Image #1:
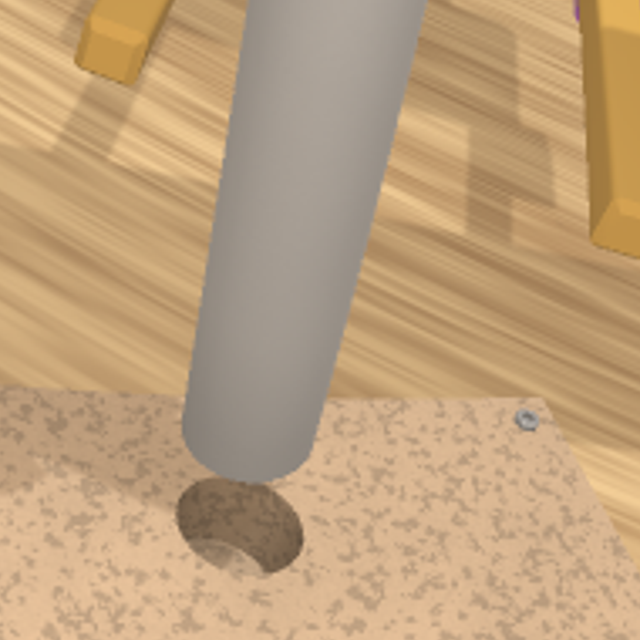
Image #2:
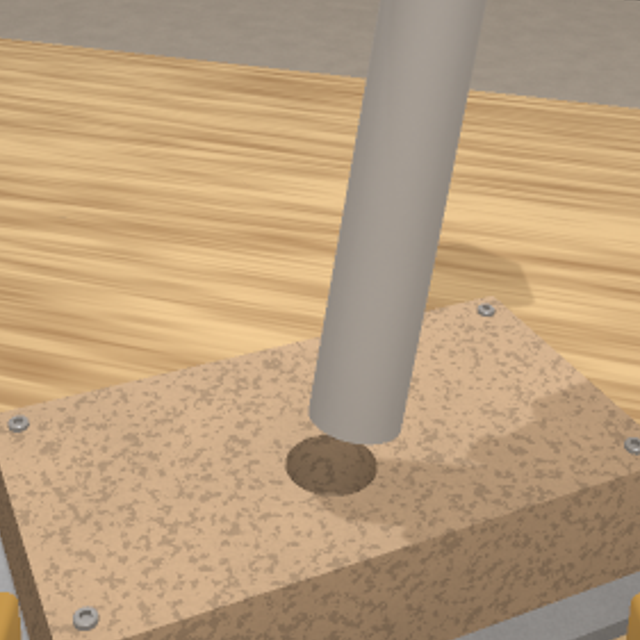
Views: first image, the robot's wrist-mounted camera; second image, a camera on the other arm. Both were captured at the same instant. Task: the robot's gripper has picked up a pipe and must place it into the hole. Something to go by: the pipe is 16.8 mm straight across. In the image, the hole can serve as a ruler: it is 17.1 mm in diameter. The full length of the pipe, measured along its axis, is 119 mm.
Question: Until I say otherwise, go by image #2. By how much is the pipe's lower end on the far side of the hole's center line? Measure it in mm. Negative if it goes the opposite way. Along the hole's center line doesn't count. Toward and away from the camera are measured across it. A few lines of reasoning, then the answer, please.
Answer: Image #2: tip at (354, 418), hole at (331, 464)
Image #1: tip at (248, 429), hole at (240, 524)
Let g be the gap along the axis, d the offset away from image #2's camera, and s the offset to the right in image #2
s ≈ 3.9 mm
In image #2 it looks 8.0 mm out along the axis: 0.77 g + 0.64 d - 0.01 s = 8.0
In image #1 it looks 11.6 mm out along the axis: 0.68 g - 0.73 d - 0.05 s = 11.6
Solving: g = 13.5 mm, d = -3.6 mm
So: -3.6

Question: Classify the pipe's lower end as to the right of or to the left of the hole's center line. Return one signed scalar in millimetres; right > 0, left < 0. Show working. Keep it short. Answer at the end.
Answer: Tip at (354, 418), hole at (331, 464)
Gap along the axis ≈ 13.4 mm
Pushed straight in, it lands at (351, 479)
Its miss has a component of 21.2 px right
Scale that way ≈ 5.45 px/mm
Offset = 21.2 / 5.45 = 3.9 mm
So: +3.9

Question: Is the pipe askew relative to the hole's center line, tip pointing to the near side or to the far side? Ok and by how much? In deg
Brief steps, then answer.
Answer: If it were straight, the pipe would be seen about 52° from end-on
It's seen about 61° from end-on
Its top leans 61 - 52 = 9° to the far side, so its tip points to the near side
So: near side, 9°

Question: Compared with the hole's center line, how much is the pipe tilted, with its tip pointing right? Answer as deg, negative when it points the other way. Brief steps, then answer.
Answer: Tip at (354, 418)
50 mm back along its center line: (404, 151)
If it were straight, that would be at (367, 163)
The difference has a component of 38.3 px right
At about 6.14 px/mm, that's 38.3 / 6.14 = 6.2 mm
Its top leans asin(6.2 / 50) = 7° that way, so its tip points left
So: -7

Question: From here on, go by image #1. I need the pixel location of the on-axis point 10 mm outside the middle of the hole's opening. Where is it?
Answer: (262, 476)

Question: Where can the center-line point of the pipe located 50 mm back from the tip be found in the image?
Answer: (310, 133)

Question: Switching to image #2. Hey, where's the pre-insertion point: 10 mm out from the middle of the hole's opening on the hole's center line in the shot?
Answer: (333, 420)

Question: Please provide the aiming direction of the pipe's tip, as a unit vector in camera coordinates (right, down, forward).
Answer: [-0.15, 0.96, 0.25]

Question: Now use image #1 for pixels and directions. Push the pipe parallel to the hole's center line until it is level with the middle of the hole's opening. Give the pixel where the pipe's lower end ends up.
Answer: (219, 495)
